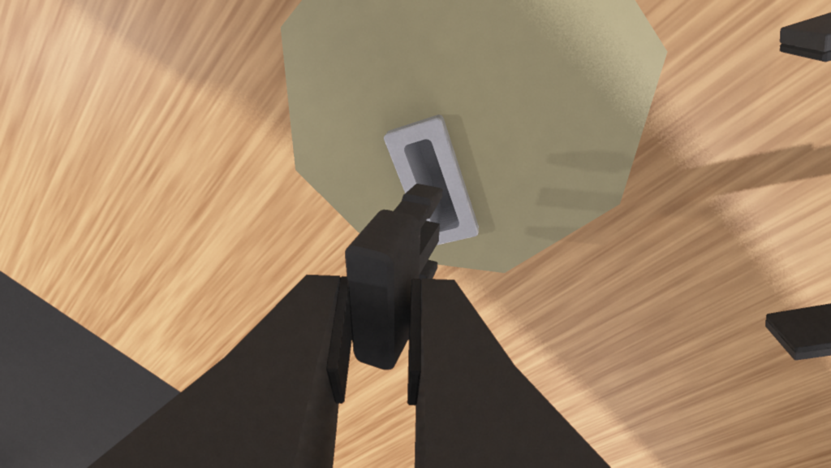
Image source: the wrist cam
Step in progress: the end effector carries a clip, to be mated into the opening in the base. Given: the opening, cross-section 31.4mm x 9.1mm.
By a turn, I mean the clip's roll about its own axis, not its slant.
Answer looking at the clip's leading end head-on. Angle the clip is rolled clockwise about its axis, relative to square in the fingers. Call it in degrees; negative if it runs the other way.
1.4
